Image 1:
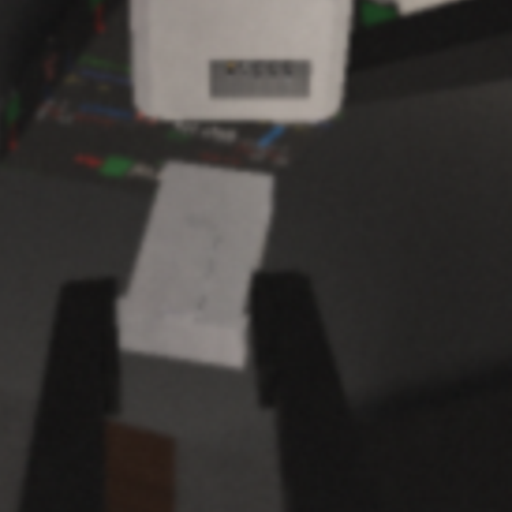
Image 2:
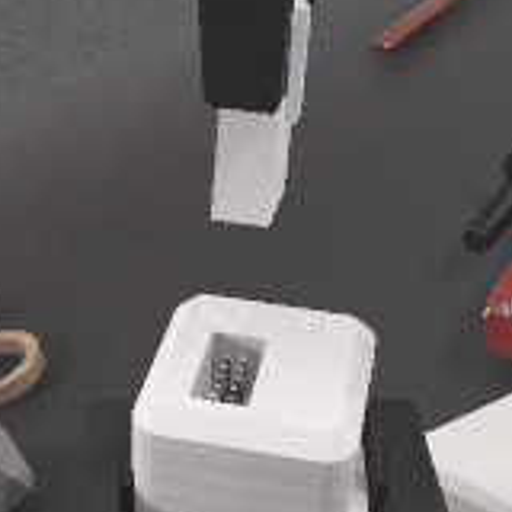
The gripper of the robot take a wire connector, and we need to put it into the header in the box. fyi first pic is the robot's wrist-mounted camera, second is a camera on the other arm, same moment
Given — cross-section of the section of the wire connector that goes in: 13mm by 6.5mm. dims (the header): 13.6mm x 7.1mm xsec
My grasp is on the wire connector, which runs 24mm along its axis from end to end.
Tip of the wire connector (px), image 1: (219, 185)
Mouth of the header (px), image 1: (260, 79)
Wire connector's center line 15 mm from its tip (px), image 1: (196, 277)
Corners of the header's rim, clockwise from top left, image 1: (209, 58), (312, 60), (309, 99), (208, 98)
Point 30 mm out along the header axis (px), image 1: (264, 251)
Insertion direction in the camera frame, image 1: [0.04, -0.71, 0.70]
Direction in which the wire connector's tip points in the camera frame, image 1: [0.22, -0.70, 0.68]
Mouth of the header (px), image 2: (229, 367)
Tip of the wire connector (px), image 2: (249, 205)
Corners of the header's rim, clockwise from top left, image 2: (212, 331), (268, 339), (247, 406), (188, 397)
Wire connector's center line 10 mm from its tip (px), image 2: (256, 122)
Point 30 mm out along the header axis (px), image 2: (241, 146)
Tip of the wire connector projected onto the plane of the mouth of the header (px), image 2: (241, 342)
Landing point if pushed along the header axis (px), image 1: (220, 76)
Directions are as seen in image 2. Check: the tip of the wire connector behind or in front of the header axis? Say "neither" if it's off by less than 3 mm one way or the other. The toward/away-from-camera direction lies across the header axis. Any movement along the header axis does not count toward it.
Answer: Behind
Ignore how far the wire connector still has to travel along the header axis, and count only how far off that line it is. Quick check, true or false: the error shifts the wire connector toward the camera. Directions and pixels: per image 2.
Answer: False
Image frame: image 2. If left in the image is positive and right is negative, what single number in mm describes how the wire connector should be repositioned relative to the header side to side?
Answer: +1.2 mm
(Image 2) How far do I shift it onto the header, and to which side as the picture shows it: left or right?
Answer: 1.2 mm to the left
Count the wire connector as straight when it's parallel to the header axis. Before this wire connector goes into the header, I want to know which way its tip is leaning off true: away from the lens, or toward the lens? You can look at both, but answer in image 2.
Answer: Toward the lens
